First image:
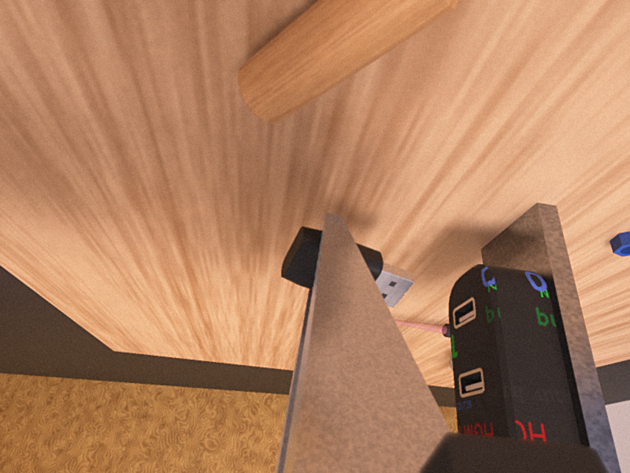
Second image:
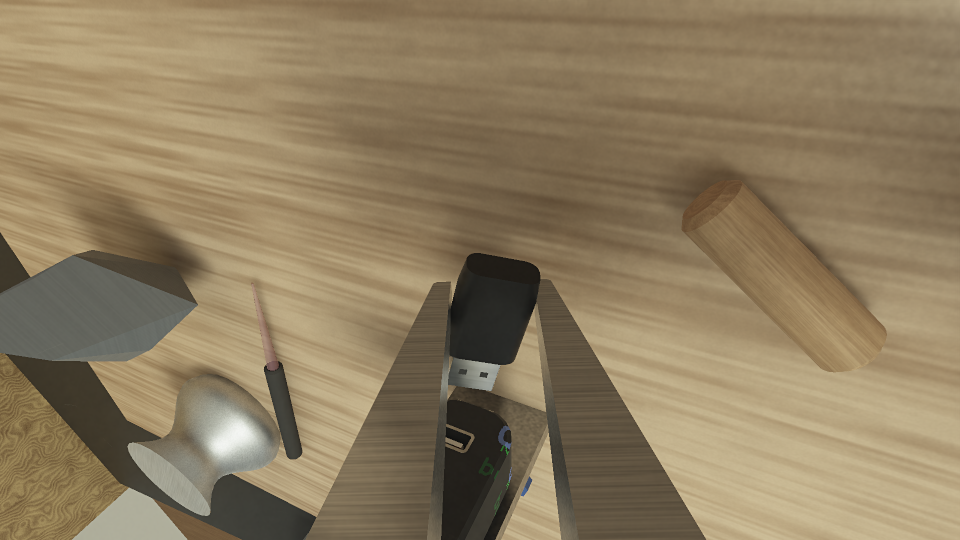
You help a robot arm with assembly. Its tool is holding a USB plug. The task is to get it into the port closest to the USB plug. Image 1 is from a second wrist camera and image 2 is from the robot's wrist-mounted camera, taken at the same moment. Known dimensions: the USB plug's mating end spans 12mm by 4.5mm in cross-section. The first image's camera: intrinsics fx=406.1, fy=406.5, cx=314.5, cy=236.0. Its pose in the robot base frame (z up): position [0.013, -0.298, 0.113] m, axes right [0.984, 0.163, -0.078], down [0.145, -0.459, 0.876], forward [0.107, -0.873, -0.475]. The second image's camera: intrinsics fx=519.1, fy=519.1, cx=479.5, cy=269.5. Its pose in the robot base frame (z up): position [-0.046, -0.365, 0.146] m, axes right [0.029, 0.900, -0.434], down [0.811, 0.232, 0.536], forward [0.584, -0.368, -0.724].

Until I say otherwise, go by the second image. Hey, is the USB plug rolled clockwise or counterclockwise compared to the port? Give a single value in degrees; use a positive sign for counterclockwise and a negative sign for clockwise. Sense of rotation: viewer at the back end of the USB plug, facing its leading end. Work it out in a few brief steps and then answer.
Across its leading end, its midline runs from [445, 378] to [491, 384]
Matched to the port, that would run from [448, 370] to [489, 392]
So it's rolled about 26° counterclockwise
Final answer: 26
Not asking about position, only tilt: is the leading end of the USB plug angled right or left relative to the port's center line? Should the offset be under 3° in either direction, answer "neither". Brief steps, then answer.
Leading end at [468, 381]
30 mm back along its center line: [496, 292]
If it were straight, that would be at [463, 289]
The difference has a component of 32.7 px right
At about 4.49 px/mm, that's 32.7 / 4.49 = 7.3 mm
Its back end leans asin(7.3 / 30) = 14° that way, so its leading end points left
Final answer: left
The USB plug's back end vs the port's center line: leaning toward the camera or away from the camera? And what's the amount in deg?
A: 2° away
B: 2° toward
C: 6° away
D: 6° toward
B
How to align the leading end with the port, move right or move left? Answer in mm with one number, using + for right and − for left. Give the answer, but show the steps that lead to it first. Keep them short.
Leading end at [468, 381], port at [448, 435]
Gap along the axis ≈ 22.8 mm
Pushed straight in, it lands at [472, 437]
Its miss has a component of 23.8 px right
Scale that way ≈ 3.55 px/mm
Offset = 23.8 / 3.55 = 6.7 mm
Final answer: -6.7
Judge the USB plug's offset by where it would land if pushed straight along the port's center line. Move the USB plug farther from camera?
Yes
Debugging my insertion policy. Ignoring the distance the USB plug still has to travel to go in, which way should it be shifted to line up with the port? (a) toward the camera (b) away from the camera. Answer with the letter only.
b
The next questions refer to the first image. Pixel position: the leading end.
[402, 290]
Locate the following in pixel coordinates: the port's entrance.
[464, 313]
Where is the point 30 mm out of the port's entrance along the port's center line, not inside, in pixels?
[374, 301]
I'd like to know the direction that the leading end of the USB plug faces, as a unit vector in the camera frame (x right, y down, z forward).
[0.91, 0.33, 0.25]
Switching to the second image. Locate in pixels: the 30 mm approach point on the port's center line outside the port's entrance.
[440, 360]
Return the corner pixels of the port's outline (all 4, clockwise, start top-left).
[433, 421], [471, 436], [463, 450], [424, 434]
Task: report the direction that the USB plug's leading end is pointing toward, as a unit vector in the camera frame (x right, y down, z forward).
[-0.22, 0.79, 0.58]
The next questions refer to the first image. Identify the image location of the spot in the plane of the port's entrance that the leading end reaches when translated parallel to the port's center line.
[473, 299]
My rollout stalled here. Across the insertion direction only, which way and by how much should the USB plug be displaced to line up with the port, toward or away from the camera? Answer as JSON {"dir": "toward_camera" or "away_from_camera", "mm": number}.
{"dir": "away_from_camera", "mm": 5.0}
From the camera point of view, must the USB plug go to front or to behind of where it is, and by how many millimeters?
To behind, 5.0 mm
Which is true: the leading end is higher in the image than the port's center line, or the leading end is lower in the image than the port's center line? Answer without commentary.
higher
